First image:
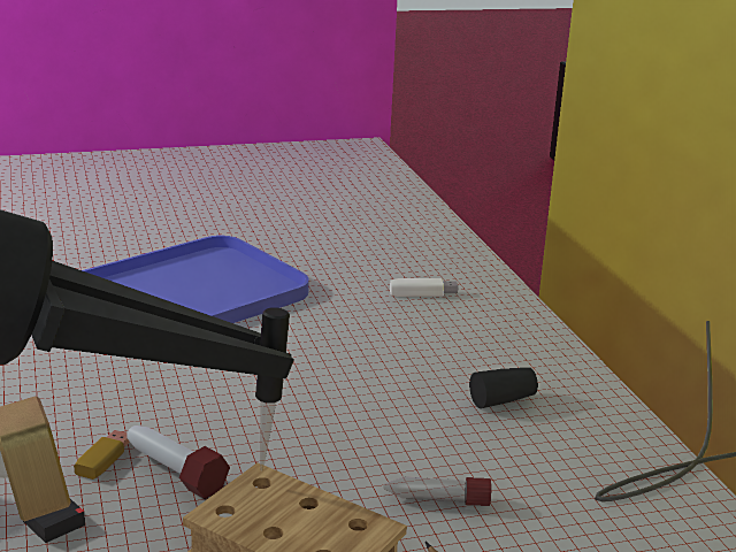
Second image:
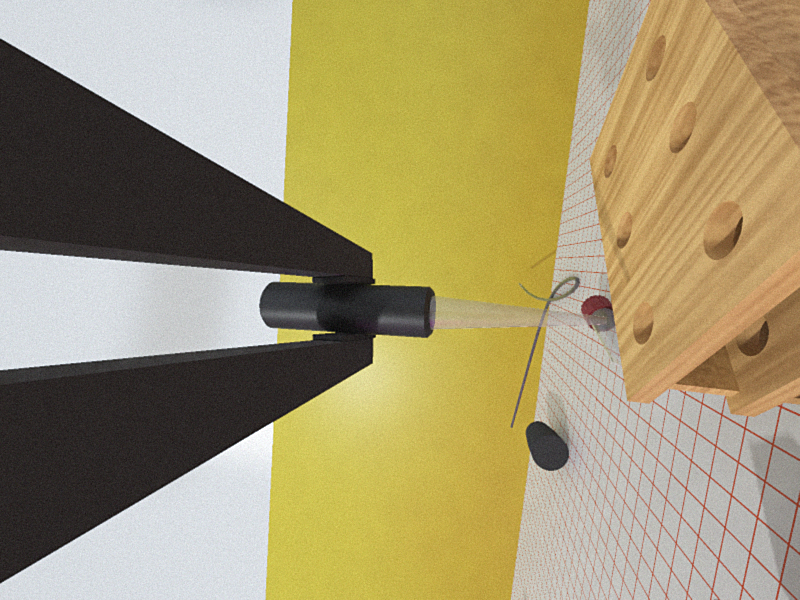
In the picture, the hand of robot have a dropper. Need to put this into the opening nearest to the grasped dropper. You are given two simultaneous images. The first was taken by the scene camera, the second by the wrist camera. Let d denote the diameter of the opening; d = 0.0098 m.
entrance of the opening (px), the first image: [262, 483]
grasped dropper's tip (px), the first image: [261, 469]
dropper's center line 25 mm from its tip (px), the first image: [265, 426]
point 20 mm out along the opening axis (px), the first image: [262, 450]
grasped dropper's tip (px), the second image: [606, 320]
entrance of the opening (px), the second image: [642, 323]
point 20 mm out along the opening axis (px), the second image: [552, 314]
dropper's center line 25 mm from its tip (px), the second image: [495, 315]
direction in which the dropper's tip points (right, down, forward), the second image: [0.97, 0.04, -0.24]
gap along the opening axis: 8 mm
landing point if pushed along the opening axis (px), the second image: [643, 324]
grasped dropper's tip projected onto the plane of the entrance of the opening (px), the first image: [261, 482]
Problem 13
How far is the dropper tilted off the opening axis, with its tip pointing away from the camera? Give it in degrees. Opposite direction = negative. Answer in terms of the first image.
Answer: -5
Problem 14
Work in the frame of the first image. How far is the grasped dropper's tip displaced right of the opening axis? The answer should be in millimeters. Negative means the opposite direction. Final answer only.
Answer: 0
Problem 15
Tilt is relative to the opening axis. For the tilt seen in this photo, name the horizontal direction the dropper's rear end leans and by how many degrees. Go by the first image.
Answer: Right, 4°
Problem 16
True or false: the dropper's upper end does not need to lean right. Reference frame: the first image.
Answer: true
